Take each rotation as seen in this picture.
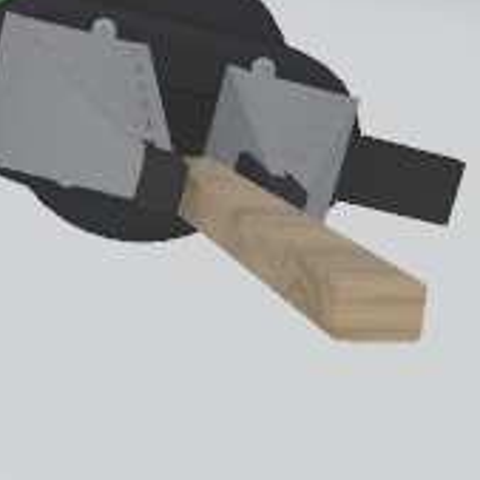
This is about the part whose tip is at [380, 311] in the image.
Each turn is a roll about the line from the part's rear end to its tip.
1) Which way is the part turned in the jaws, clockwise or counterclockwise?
counterclockwise
